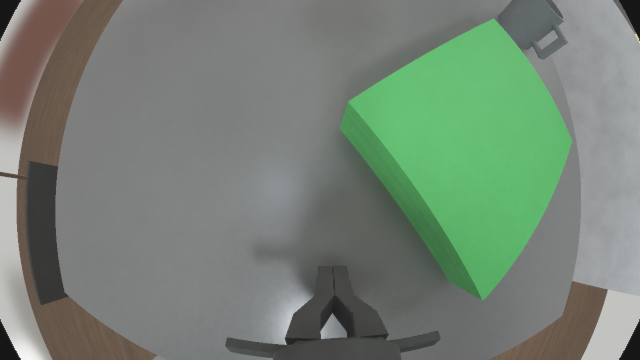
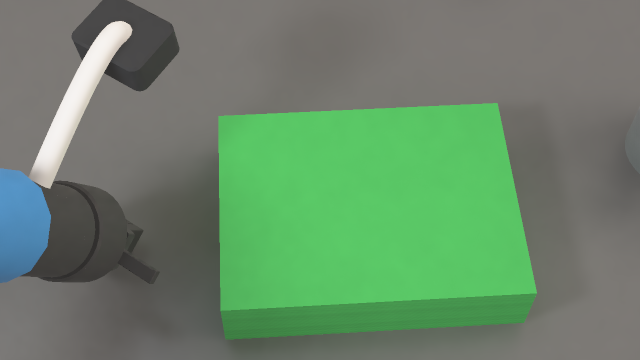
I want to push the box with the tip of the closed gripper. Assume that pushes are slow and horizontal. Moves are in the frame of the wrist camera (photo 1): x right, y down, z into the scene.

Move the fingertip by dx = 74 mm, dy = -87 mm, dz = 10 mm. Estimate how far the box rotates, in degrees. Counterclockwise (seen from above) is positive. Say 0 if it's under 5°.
-8

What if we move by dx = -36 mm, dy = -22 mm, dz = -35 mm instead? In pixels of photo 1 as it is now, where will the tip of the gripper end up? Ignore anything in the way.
[262, 265]
